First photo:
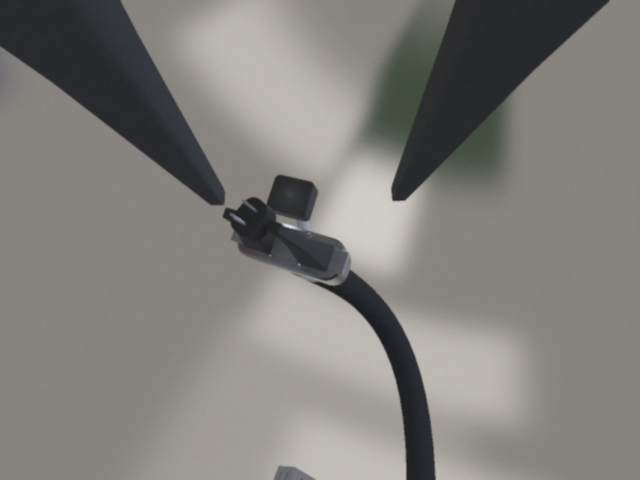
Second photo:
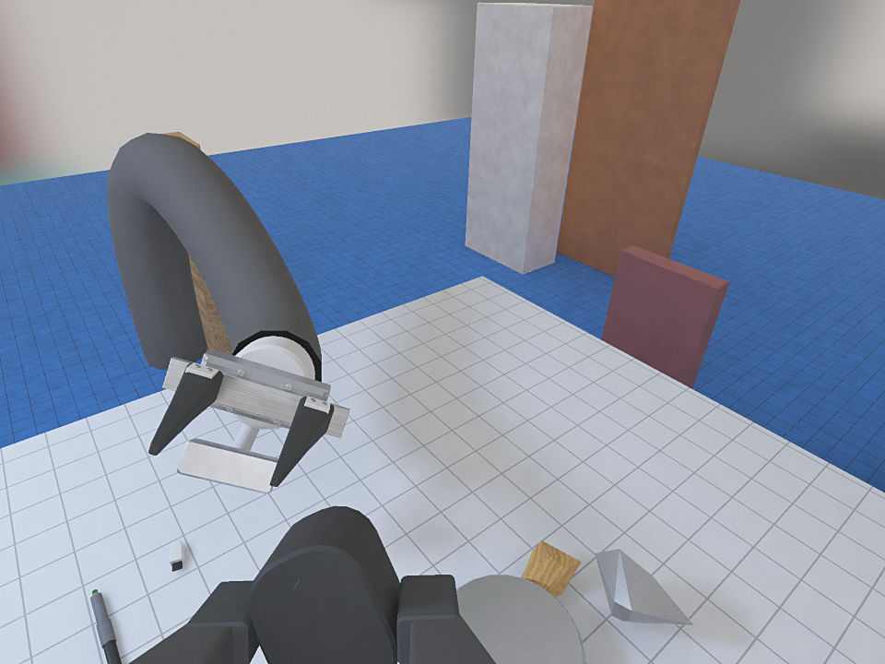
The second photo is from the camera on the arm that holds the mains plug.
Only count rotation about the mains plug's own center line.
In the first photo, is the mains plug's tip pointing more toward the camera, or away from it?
Toward

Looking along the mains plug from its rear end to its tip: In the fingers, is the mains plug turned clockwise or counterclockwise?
Counterclockwise

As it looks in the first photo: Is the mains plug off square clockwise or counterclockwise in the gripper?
Clockwise

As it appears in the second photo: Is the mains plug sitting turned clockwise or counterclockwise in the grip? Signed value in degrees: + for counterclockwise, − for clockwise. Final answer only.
22.9

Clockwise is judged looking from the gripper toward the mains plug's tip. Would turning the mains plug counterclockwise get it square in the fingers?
No
